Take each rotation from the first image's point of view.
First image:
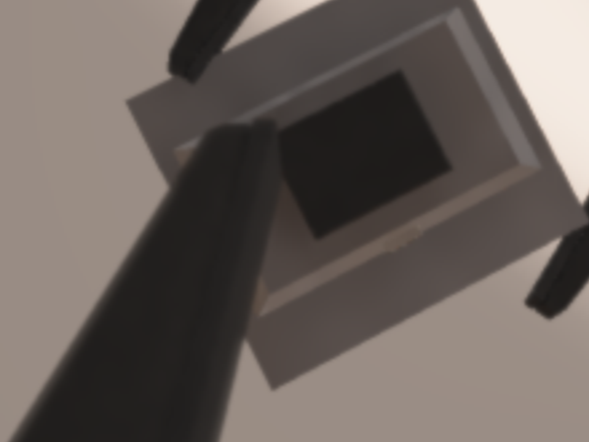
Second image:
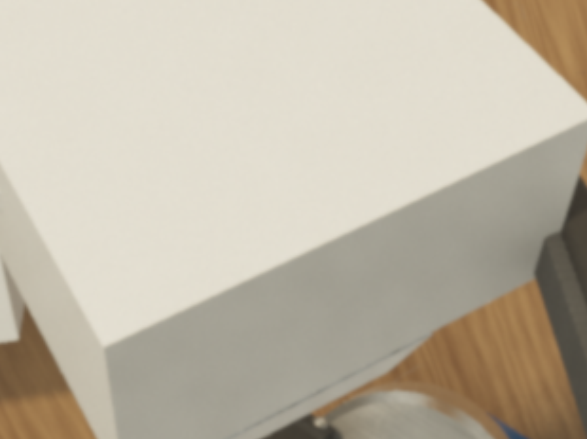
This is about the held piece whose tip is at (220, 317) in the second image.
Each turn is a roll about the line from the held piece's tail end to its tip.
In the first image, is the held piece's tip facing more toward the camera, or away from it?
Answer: Toward
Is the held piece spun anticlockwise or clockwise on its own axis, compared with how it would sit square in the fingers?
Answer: Clockwise
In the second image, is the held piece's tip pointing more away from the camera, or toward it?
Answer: Away
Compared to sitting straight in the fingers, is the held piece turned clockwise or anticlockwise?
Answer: Clockwise
